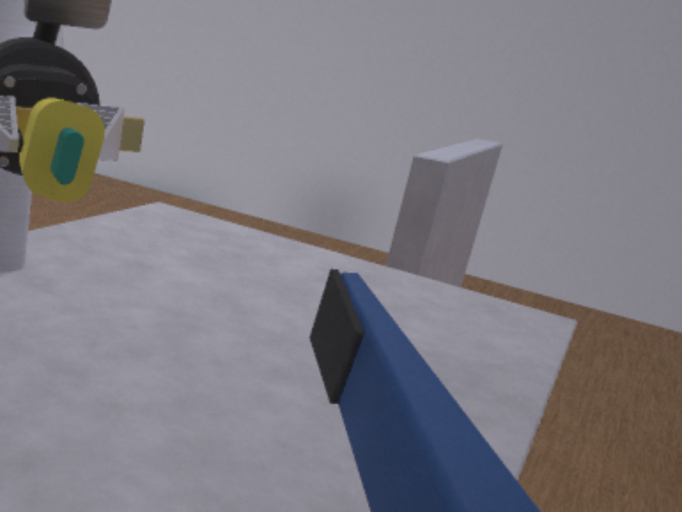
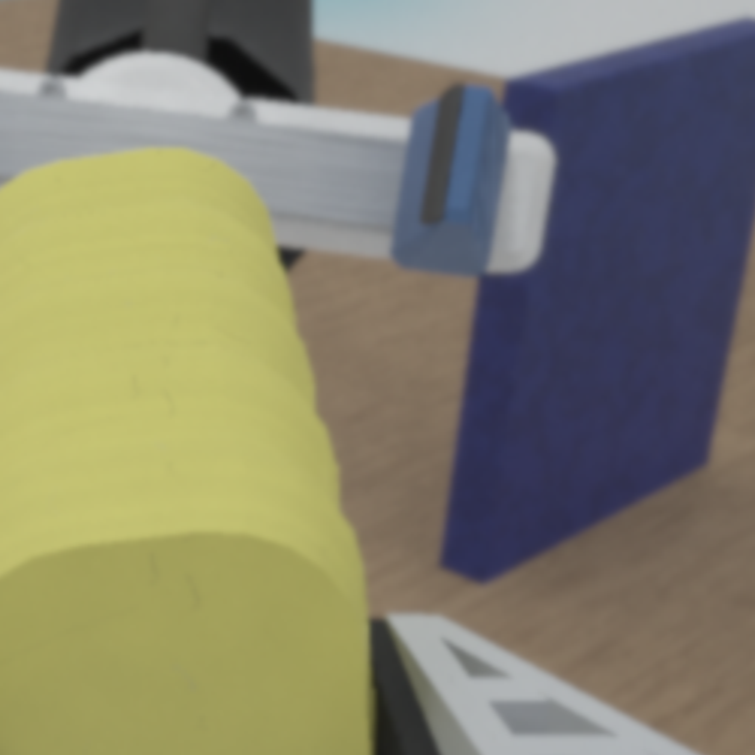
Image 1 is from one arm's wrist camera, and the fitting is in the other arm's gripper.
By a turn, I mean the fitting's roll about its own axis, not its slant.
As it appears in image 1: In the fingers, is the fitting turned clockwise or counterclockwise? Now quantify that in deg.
10 degrees clockwise
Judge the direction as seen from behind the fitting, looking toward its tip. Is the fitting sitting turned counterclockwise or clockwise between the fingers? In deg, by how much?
10 degrees counterclockwise
